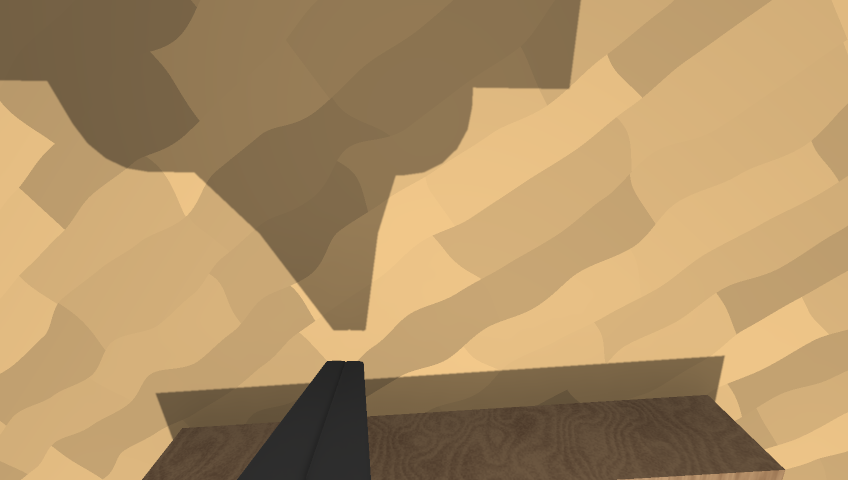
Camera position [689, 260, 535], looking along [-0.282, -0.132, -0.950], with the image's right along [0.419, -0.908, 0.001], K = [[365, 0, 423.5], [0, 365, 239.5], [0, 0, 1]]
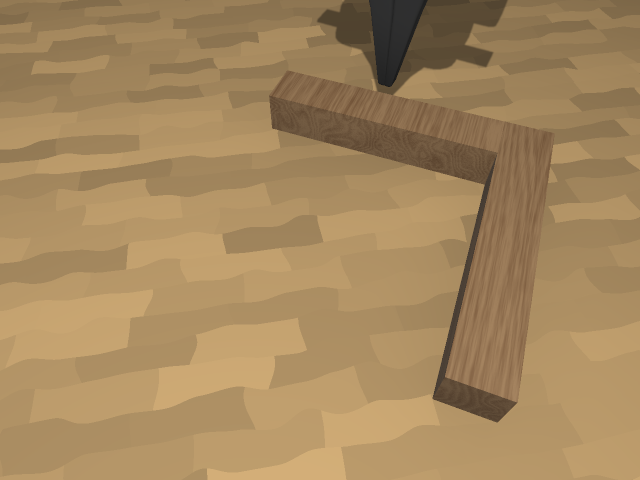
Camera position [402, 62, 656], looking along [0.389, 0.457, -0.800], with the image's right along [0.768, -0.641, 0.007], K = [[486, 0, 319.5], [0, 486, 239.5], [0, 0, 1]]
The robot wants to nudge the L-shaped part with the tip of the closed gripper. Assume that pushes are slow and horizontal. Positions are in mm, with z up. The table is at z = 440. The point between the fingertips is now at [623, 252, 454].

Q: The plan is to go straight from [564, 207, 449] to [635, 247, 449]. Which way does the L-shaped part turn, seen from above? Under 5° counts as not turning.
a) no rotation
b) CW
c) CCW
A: b
